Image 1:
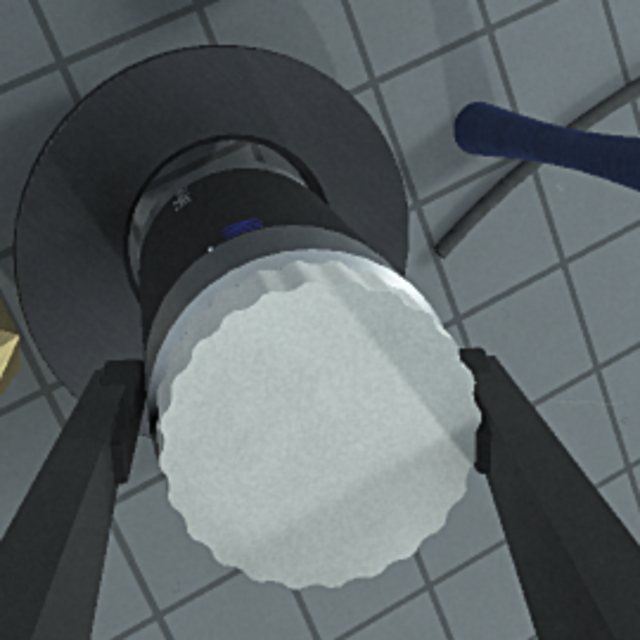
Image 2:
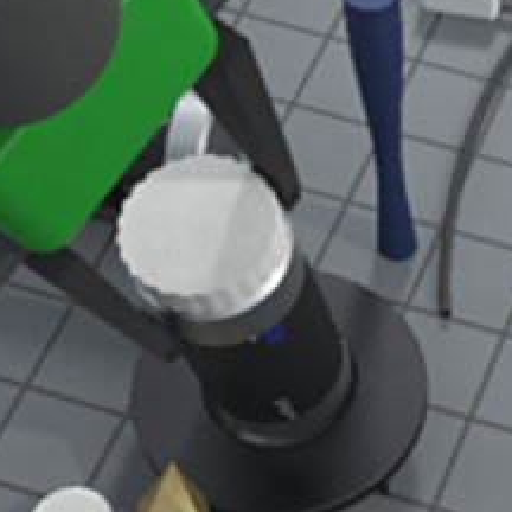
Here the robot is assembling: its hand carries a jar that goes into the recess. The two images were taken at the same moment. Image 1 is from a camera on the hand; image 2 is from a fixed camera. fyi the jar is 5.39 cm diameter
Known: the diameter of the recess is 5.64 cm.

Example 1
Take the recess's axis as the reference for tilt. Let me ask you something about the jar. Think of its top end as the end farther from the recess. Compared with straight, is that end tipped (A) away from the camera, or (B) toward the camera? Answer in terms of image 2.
B

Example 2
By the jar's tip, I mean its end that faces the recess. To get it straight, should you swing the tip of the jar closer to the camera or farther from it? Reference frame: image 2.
closer

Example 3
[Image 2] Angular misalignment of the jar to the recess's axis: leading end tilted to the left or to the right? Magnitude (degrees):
8° right

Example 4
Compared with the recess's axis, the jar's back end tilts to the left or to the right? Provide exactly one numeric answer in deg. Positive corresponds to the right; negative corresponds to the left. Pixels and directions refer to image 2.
-8

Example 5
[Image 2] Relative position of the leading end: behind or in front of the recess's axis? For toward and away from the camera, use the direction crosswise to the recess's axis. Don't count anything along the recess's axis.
in front

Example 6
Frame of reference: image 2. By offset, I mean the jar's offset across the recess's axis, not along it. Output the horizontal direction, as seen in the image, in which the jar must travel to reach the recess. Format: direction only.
left

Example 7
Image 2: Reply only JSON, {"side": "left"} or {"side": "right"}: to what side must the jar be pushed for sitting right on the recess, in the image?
{"side": "left"}

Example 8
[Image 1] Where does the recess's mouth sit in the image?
[231, 242]

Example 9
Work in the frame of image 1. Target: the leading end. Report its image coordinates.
[236, 256]

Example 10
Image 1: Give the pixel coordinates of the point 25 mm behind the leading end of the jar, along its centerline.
[249, 283]

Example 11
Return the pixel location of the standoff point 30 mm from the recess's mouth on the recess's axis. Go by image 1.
[264, 270]

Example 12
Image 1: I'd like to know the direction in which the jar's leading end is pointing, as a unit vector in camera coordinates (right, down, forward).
[-0.12, -0.16, 0.98]

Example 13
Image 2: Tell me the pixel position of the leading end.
[281, 374]

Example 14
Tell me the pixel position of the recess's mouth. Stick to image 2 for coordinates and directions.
[279, 379]

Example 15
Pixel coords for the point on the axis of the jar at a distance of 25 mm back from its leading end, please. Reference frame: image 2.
[265, 345]

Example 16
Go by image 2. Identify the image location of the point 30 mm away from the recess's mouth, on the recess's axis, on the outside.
[268, 335]

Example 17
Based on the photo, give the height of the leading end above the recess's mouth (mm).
6.2

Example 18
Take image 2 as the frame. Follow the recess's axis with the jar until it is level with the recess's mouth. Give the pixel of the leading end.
[283, 383]

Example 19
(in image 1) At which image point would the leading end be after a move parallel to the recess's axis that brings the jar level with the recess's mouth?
[230, 251]

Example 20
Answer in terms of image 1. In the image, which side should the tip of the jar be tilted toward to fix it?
Left

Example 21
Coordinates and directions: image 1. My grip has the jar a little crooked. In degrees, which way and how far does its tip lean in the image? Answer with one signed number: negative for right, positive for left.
-9°
